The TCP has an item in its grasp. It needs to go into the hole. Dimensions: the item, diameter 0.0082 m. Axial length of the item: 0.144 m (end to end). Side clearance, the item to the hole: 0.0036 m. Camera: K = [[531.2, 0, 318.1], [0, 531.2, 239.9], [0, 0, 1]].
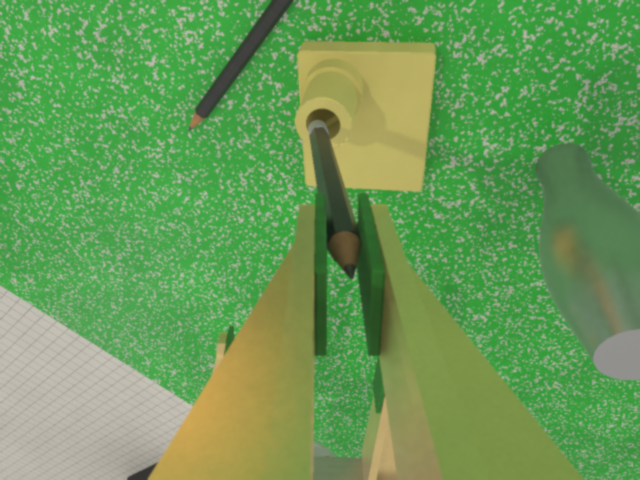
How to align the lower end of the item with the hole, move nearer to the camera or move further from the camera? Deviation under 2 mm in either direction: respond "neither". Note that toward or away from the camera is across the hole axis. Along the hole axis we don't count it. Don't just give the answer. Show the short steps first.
Leading end at (317, 129), hole at (323, 124)
Gap along the axis ≈ 2.6 mm
Pushed straight in, it lands at (318, 126)
Its miss has a component of 3.0 px further from the camera
Scale that way ≈ 2.04 px/mm
Offset = 3.0 / 2.04 = 1.5 mm
Answer: neither
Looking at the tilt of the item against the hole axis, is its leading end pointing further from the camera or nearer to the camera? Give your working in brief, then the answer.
Leading end at (317, 129)
50 mm back along its center line: (323, 156)
If it were straight, that would be at (297, 192)
The difference has a component of 37.7 px nearer to the camera
At about 2.33 px/mm, that's 37.7 / 2.33 = 16.2 mm
Its tail end leans asin(16.2 / 50) = 19° that way, so its leading end points further from the camera
Answer: Further
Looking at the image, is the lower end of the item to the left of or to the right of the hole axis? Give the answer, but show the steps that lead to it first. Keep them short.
Leading end at (317, 129), hole at (323, 124)
Gap along the axis ≈ 2.6 mm
Pushed straight in, it lands at (318, 126)
Its miss has a component of 4.0 px to the left
Scale that way ≈ 2.27 px/mm
Offset = 4.0 / 2.27 = 1.8 mm
Answer: Left
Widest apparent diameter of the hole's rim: 35 px
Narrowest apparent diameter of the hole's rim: 31 px
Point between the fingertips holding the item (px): (340, 228)
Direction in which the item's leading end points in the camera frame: [-0.05, -0.39, 0.92]
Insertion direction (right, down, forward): [0.15, -0.63, 0.76]
